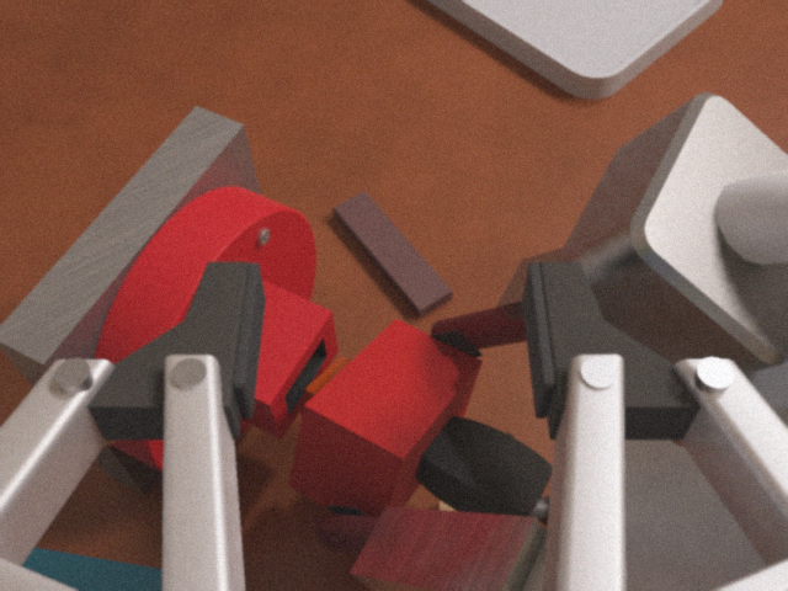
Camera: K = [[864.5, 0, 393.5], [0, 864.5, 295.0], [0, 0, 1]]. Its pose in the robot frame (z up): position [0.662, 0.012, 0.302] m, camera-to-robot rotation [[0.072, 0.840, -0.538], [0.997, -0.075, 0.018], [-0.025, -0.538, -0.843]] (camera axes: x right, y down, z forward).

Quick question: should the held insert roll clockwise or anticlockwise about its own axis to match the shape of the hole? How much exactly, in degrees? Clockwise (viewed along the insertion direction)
26.8° anticlockwise
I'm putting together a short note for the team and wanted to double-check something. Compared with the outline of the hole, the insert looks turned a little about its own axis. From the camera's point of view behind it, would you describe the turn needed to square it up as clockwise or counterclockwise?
Counterclockwise
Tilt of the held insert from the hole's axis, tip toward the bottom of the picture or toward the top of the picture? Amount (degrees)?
2.1° up
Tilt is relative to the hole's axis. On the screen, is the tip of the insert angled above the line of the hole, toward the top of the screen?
Yes
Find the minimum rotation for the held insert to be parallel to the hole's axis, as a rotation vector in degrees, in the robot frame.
[0, 0, 2]
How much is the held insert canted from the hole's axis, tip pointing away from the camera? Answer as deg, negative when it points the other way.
0.9
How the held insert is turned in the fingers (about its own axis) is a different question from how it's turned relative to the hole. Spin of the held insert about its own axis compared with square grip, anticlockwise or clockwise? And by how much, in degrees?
26.8° clockwise
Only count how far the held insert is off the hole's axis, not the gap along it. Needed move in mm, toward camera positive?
2.6 mm
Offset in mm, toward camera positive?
-2.6 mm
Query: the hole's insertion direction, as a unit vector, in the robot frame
[-0.53, -0.85, 0.00]
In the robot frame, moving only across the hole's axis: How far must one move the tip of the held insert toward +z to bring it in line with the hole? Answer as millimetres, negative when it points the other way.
2.7
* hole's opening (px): (306, 376)
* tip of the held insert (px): (320, 385)
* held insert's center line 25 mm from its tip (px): (385, 419)
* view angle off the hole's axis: 71.2°
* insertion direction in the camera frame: [-0.88, -0.38, 0.27]
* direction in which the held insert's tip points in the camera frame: [-0.86, -0.41, 0.29]
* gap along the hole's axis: 4.9 mm
